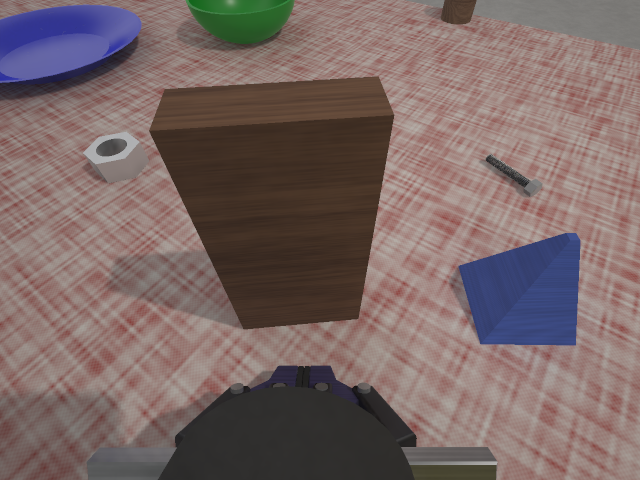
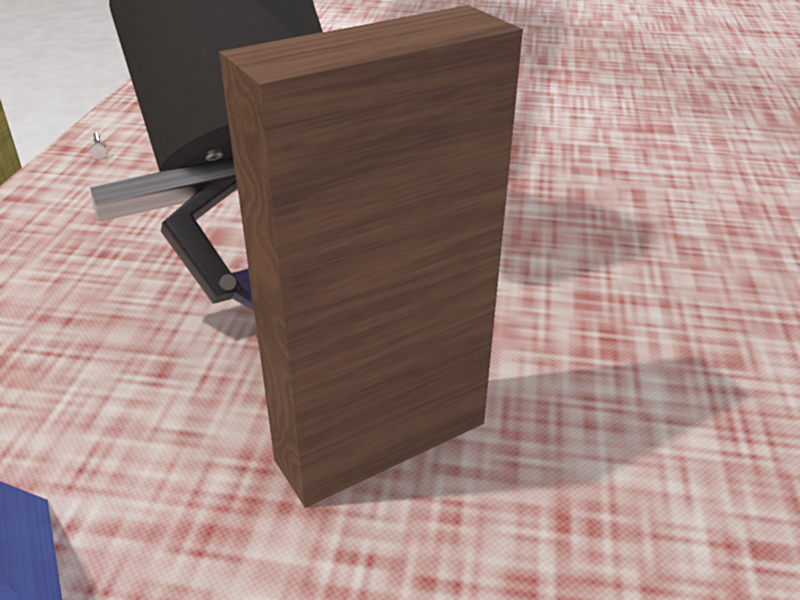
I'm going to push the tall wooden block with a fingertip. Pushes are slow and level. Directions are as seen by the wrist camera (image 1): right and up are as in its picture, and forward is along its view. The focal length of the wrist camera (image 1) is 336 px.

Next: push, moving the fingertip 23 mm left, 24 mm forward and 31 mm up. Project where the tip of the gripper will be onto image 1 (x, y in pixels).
(259, 294)

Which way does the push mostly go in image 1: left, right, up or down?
up

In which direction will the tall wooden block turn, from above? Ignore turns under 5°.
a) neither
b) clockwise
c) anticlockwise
b

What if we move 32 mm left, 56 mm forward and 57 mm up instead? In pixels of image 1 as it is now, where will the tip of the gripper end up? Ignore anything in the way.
(254, 241)
